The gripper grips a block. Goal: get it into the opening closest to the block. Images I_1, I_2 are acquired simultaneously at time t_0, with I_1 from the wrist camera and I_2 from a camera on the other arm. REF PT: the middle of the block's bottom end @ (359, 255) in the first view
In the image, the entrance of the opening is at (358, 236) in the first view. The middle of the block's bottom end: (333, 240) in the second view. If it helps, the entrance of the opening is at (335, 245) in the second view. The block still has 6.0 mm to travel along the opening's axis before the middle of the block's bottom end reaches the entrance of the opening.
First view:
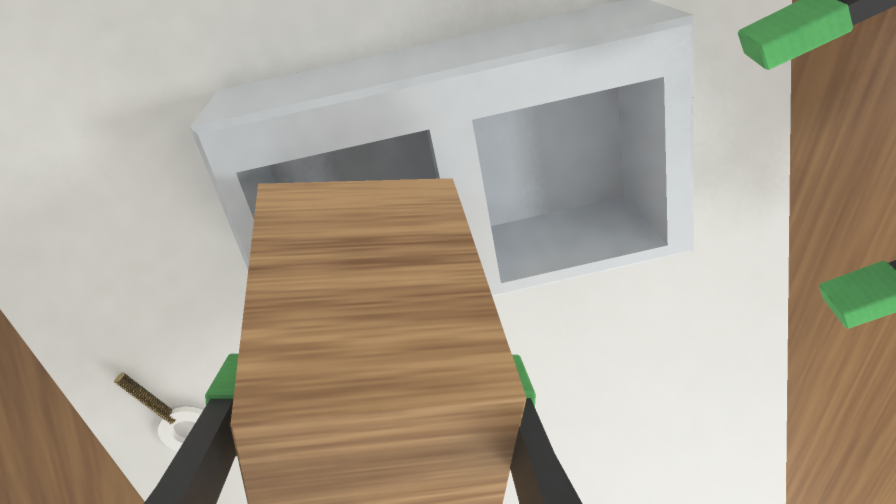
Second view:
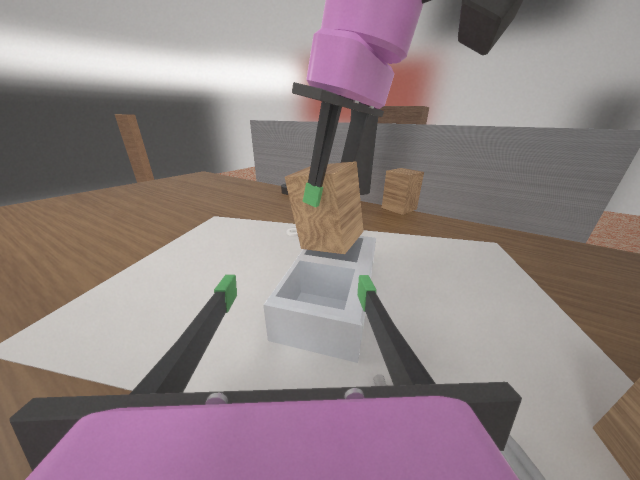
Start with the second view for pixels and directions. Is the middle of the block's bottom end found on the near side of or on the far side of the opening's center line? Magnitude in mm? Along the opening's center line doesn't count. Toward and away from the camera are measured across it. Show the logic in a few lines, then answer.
The second view: leading end at (333, 240), opening at (335, 245)
The first view: leading end at (359, 255), opening at (358, 236)
Let g be the gap along the axis, d the offset away from the second view's camera, and s the offset to the right in the second view
s ≈ -2.9 mm
In the second view it looks 5.7 mm out along the axis: 0.88 g + 0.48 d = 5.7
In the first view it looks 0.4 mm across the axis (right is positive): -0.89 d - 0.45 s = 0.4
Solving: g = 5.9 mm, d = 1.0 mm
Answer: Far side, 1.0 mm

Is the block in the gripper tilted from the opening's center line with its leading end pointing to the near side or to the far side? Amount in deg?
Near side, 1°

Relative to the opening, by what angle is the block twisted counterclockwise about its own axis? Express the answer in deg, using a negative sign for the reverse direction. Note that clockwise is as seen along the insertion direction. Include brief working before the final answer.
Across its leading end, its midline runs from (313, 238) to (355, 242)
Matched to the opening, that would run from (311, 240) to (356, 239)
So it's rolled about 14° clockwise
Answer: -14

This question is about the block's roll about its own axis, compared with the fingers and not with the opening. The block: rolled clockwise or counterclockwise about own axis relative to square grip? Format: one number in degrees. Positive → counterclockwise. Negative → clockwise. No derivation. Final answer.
-1

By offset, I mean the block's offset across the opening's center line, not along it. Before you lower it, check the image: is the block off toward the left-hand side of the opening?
Yes

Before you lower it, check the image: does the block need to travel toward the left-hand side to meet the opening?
No

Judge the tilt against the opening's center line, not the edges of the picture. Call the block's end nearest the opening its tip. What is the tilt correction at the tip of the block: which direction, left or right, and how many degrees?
Left, 10°

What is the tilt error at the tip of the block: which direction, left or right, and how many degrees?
Right, 10°
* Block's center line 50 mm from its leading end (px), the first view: (373, 396)
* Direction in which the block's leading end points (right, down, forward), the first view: [-0.17, -0.61, 0.77]
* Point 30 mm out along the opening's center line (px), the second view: (336, 219)
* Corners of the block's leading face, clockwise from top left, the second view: (300, 249), (323, 229), (363, 231), (344, 254)
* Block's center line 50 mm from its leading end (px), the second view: (325, 193)
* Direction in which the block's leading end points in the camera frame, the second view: [0.16, 0.90, 0.42]
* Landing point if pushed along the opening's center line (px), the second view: (332, 245)
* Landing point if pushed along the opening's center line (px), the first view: (359, 245)

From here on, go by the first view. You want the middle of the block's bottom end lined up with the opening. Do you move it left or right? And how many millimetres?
Left, 0.4 mm

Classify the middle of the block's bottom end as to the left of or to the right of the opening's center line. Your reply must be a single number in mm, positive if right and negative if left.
0.4

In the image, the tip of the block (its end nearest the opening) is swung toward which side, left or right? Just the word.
left

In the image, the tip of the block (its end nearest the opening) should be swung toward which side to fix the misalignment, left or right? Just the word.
right
